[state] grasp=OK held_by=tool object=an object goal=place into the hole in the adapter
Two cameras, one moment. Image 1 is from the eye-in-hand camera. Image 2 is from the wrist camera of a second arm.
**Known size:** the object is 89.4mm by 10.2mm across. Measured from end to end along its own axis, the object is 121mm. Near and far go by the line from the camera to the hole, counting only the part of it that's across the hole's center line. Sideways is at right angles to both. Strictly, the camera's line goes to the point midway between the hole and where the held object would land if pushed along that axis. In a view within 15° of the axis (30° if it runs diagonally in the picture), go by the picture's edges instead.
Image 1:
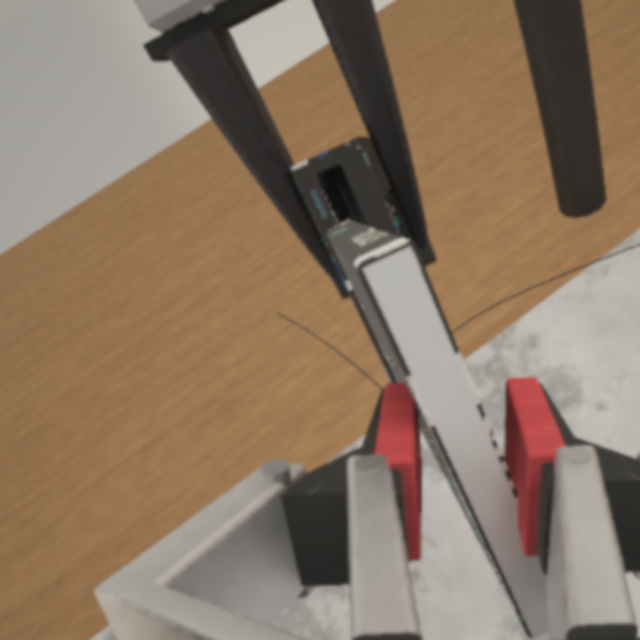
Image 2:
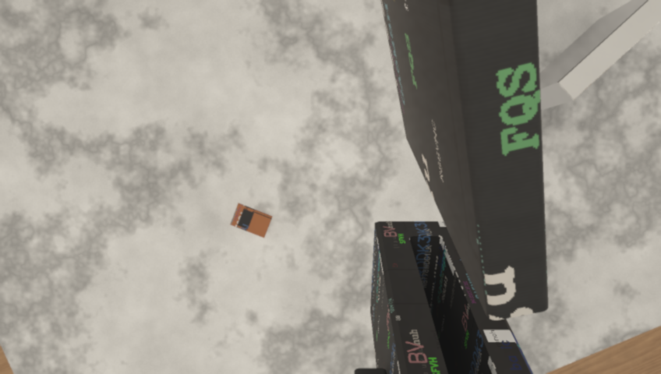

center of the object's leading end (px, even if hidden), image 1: [389, 335]
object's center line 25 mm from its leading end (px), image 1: [399, 350]

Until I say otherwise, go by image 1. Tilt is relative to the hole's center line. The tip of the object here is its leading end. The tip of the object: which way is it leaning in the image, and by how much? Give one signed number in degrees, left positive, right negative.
10°

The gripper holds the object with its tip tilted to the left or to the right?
The tip is tilted to the left.
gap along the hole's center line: 30 mm
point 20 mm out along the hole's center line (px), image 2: [470, 270]
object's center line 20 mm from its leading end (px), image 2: [442, 121]

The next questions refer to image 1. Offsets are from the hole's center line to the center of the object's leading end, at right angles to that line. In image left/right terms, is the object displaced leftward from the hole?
No
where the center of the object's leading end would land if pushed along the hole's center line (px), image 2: [439, 286]

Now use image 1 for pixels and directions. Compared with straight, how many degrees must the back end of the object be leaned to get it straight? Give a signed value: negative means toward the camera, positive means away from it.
+10°

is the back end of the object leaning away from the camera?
no
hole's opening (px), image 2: [459, 334]
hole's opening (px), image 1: [375, 275]

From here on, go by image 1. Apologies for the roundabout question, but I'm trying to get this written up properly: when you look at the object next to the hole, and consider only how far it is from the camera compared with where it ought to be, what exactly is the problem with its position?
It's too far from the camera

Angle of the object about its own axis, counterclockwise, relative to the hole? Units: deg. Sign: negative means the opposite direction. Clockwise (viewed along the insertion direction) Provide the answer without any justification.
0

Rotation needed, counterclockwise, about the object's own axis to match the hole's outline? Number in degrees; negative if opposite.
0
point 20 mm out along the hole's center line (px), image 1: [370, 286]
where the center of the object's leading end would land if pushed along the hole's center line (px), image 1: [394, 313]
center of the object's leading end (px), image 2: [452, 193]

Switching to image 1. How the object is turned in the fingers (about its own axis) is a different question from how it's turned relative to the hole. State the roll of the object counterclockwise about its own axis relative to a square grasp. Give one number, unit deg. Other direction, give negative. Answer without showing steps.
20
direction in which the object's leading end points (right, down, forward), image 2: [0.24, 0.87, 0.44]

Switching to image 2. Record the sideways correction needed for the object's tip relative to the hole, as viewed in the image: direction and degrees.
Left, 13°

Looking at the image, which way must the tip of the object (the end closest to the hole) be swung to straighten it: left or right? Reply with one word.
left
